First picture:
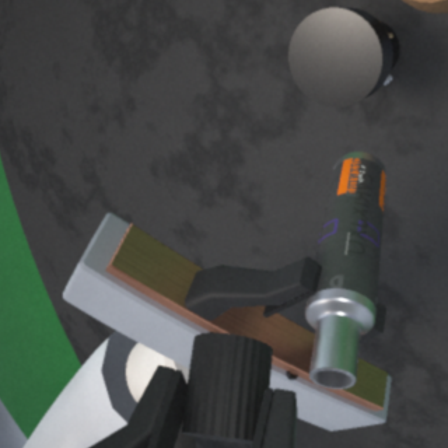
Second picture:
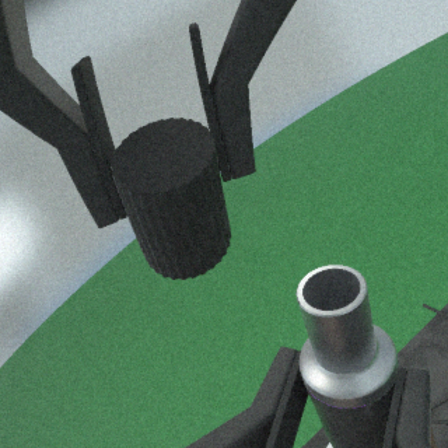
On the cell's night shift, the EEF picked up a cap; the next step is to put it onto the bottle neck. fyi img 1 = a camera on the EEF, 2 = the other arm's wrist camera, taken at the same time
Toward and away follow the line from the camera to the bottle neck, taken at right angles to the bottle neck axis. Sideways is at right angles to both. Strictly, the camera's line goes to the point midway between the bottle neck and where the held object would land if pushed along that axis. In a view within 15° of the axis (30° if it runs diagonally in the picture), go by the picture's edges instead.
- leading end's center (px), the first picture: [233, 345]
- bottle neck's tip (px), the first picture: [332, 379]
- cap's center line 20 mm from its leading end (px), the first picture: [224, 430]
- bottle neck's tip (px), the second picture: [331, 288]
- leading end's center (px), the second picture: [186, 239]
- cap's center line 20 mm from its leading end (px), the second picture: [164, 161]
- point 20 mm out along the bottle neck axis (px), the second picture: [313, 193]
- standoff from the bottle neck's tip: 5 mm
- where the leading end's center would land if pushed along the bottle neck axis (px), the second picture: [194, 259]
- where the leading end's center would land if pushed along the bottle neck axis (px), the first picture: [238, 327]

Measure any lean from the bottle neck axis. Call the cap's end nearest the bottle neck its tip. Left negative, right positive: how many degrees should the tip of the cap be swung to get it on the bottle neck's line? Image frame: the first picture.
5.5°

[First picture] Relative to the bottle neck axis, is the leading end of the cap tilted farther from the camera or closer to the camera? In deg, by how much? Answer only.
closer, 13.6°

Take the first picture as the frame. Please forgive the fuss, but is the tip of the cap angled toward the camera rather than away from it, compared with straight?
Yes

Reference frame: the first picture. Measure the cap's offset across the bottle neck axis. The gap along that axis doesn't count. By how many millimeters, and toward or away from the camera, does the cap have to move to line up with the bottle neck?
18 mm away from the camera.

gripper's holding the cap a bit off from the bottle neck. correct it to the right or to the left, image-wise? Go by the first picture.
to the right
